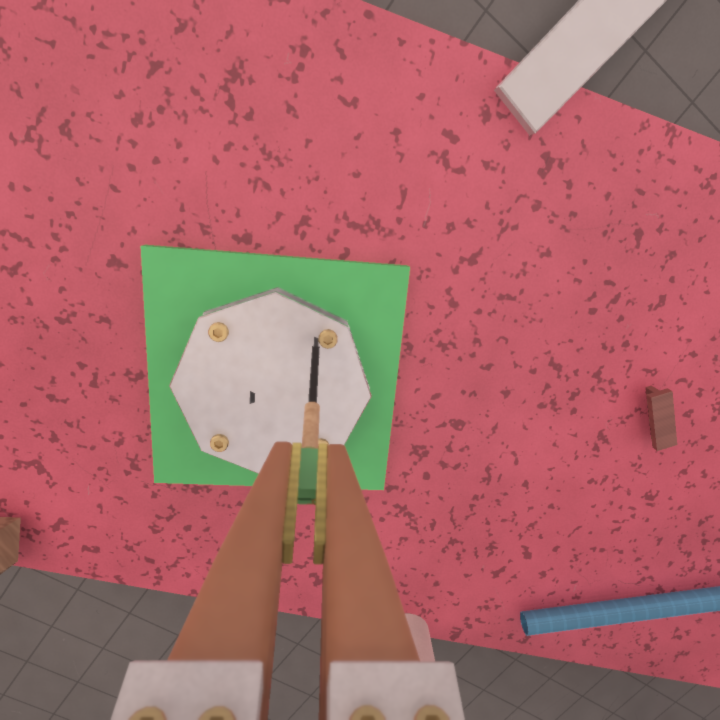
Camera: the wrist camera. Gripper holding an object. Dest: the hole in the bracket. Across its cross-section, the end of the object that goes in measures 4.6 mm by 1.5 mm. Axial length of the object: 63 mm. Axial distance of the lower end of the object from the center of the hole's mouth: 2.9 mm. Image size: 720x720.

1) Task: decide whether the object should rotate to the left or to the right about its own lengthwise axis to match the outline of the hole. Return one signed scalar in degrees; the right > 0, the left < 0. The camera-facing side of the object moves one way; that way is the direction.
0

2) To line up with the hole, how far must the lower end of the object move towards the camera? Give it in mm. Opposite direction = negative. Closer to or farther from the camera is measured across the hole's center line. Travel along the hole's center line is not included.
-26

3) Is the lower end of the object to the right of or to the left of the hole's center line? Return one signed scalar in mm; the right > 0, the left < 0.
17

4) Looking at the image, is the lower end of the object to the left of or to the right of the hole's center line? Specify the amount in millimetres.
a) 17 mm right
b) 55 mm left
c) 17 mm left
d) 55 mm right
a

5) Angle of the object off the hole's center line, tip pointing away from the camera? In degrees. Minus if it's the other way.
-20

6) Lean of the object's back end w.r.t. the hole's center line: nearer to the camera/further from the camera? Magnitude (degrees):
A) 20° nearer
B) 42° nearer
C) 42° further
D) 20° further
D
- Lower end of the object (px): [316, 341]
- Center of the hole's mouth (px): [252, 397]
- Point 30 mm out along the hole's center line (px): [238, 437]
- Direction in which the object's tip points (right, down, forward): [-0.03, -0.64, 0.77]
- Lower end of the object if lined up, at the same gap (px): [251, 400]
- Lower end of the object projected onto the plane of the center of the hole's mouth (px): [316, 338]
